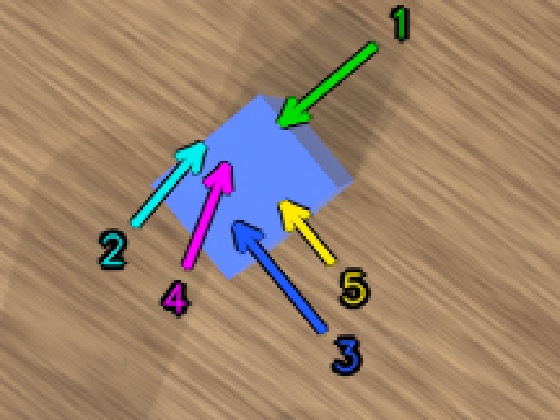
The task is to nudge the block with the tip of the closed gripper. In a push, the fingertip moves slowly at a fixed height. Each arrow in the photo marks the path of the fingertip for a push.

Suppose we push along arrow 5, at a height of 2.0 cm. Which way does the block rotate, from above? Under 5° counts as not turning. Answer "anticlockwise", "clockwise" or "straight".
straight
